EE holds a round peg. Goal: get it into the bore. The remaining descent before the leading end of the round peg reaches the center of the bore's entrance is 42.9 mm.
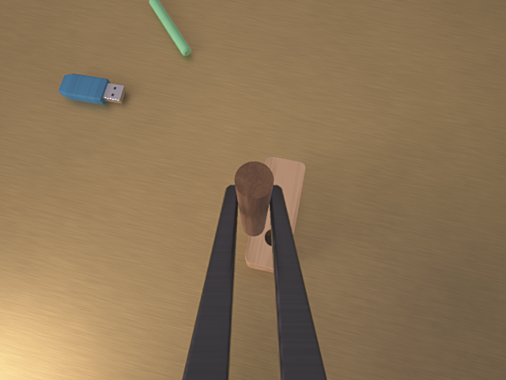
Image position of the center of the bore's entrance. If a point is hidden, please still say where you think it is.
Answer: [273, 237]
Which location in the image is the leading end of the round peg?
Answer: [253, 225]
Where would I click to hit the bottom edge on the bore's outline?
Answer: [273, 246]
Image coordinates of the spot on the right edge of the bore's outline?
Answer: [282, 237]
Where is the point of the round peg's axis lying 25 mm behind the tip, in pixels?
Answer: [253, 211]
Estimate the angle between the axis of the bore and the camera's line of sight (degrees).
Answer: 9
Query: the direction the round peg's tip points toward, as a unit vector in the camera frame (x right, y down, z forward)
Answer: [0.00, 0.28, 0.96]
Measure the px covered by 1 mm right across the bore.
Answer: 1.9
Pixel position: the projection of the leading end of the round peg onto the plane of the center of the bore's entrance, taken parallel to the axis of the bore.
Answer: [253, 240]
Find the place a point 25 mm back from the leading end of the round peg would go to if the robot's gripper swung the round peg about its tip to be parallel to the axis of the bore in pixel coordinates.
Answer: [253, 211]
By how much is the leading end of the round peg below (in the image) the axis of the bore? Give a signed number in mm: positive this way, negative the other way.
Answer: 1
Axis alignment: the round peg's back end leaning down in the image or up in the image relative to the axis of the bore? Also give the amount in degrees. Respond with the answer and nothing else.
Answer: 0°
